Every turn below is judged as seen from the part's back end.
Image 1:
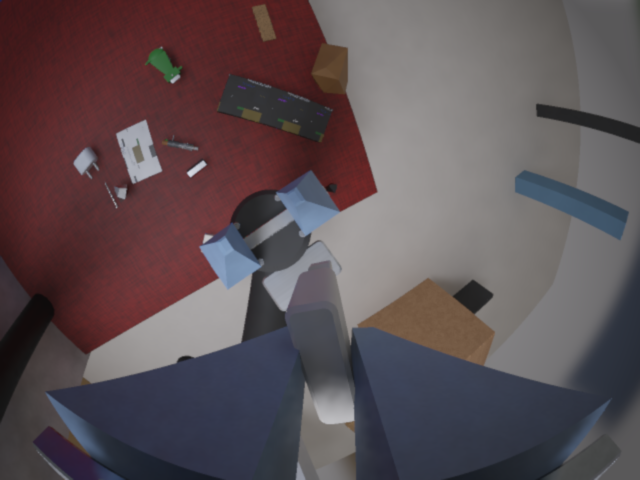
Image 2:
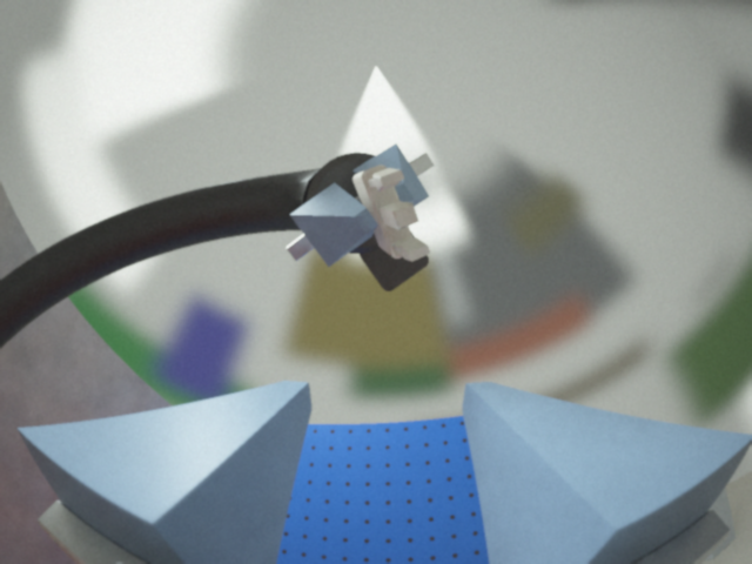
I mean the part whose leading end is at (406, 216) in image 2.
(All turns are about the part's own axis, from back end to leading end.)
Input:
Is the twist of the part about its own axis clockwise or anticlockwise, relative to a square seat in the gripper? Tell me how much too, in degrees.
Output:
anticlockwise, 12°
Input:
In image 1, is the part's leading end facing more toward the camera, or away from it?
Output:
away
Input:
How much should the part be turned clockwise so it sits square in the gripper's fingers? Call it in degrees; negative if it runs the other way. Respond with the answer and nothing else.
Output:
12
